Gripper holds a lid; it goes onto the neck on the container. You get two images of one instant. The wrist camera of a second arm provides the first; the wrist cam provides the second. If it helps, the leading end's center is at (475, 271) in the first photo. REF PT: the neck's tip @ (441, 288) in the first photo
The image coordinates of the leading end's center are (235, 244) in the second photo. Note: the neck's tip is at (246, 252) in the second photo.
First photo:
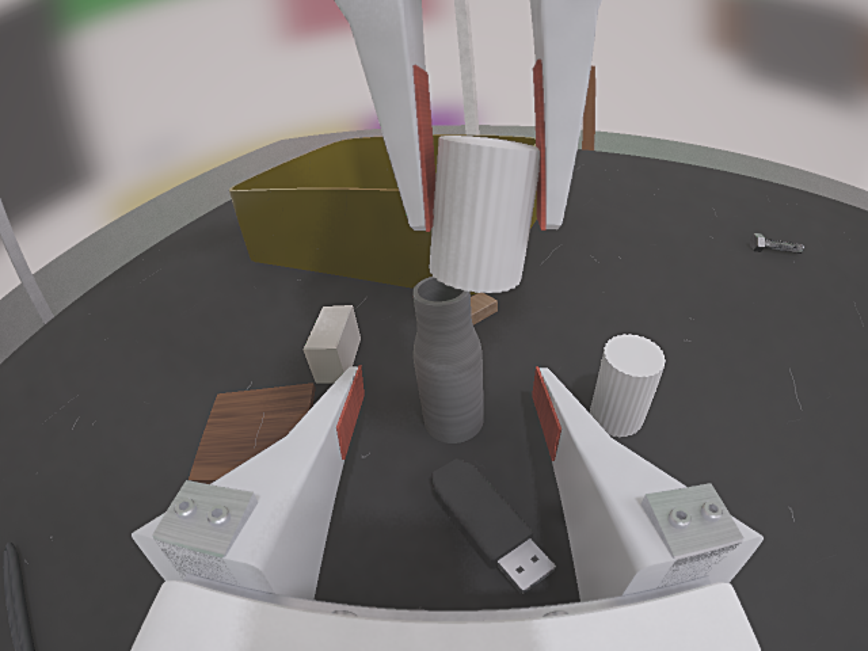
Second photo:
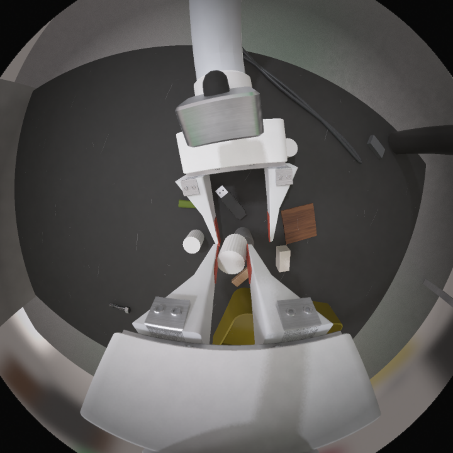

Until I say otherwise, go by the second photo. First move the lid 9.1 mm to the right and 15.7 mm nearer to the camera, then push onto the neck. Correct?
No. That move goes the wrong way. Swing the lid's back end 10 degrees to the right and 5 degrees nearer to the camera, pivoting on its leading end. Move the lid 9.1 mm to the right and 15.7 mm further from the camera. Then guide it straight on.
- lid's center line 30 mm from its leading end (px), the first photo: (490, 147)
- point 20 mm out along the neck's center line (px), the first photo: (434, 225)
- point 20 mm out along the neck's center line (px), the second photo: (247, 261)
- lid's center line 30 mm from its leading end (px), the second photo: (230, 262)
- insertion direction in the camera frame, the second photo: [0.03, -0.26, 0.96]
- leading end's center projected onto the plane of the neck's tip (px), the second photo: (235, 239)
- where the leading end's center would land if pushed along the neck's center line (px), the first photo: (477, 317)
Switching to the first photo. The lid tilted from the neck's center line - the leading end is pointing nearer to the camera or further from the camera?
nearer
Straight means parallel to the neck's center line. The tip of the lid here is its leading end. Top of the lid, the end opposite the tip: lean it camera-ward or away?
Camera-ward
